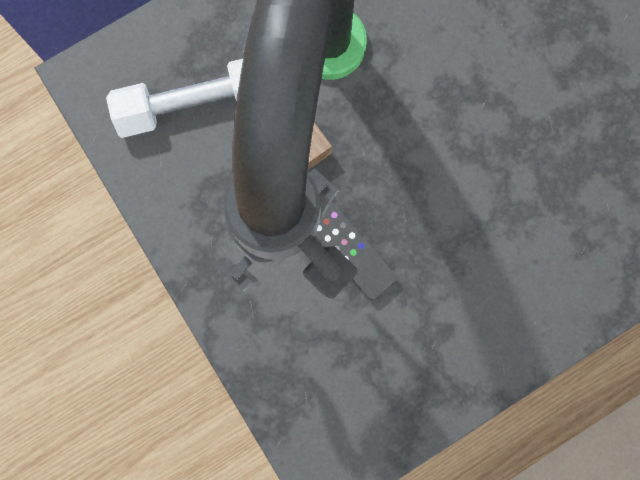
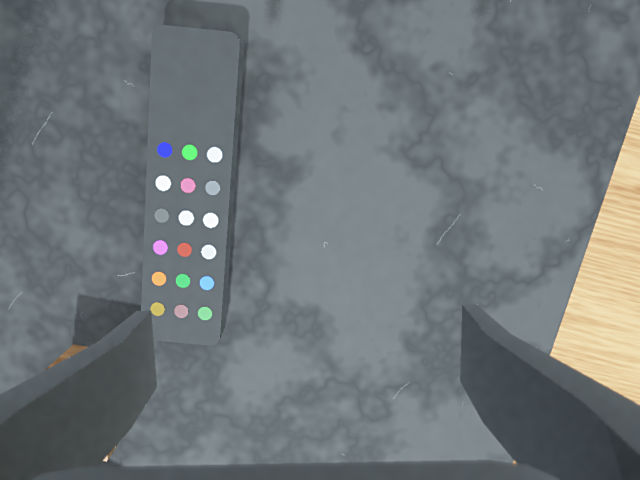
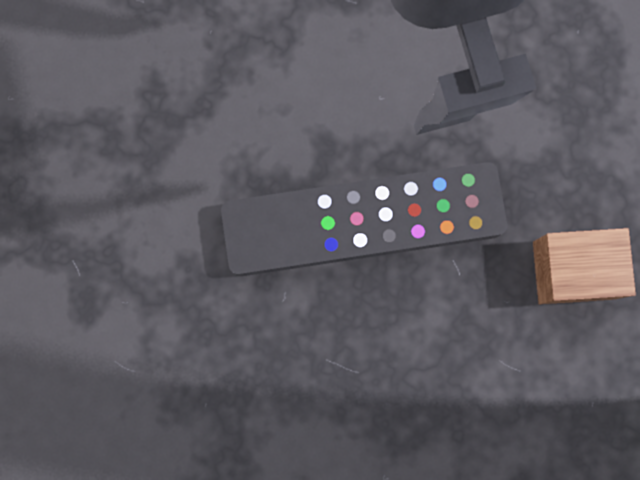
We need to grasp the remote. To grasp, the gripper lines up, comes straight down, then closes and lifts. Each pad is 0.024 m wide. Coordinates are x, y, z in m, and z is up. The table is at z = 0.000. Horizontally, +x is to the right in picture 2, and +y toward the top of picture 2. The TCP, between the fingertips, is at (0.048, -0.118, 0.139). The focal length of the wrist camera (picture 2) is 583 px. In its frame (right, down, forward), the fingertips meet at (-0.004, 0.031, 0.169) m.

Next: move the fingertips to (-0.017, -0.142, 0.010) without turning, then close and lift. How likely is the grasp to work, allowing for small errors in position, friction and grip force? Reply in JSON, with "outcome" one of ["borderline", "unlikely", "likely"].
{"outcome": "likely"}

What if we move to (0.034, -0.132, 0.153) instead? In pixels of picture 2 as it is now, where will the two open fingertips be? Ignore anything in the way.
(93, 415) and (421, 409)

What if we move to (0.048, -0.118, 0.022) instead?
(221, 259) and (403, 255)

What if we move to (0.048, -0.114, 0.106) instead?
(180, 302) and (438, 297)

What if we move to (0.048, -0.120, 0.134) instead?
(159, 346) and (456, 341)

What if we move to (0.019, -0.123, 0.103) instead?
(100, 324) and (353, 319)

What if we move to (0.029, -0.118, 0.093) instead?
(137, 302) and (379, 297)

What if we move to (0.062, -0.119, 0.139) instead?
(202, 351) and (509, 345)

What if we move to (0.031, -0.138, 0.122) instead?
(120, 386) and (393, 381)
